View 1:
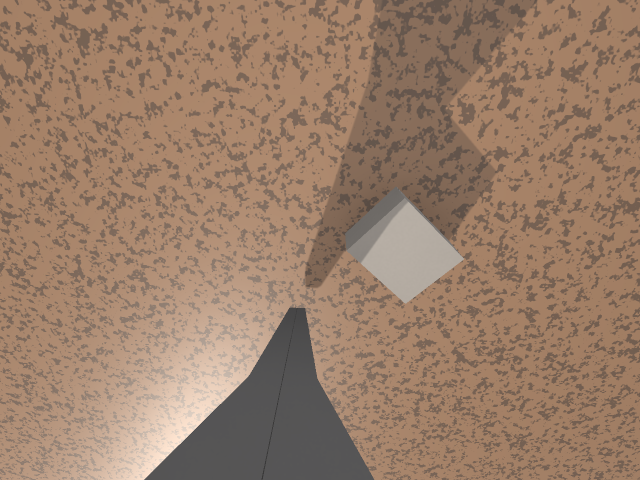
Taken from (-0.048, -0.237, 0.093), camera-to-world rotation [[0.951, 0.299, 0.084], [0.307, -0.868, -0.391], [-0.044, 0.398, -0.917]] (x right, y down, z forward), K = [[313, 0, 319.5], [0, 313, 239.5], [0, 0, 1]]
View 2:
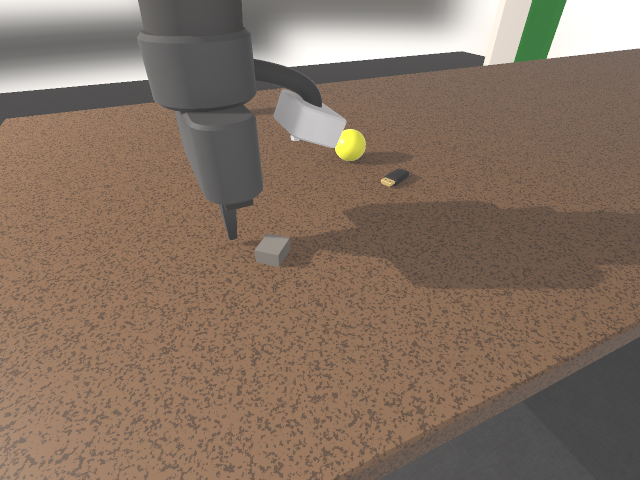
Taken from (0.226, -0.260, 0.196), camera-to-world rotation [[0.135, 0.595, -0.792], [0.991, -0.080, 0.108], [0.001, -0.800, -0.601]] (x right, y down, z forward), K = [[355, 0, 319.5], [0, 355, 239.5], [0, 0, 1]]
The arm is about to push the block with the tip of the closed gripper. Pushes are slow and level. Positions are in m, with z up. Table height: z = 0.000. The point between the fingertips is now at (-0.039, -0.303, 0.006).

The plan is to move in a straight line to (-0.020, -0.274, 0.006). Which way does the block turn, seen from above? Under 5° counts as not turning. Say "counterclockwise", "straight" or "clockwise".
straight
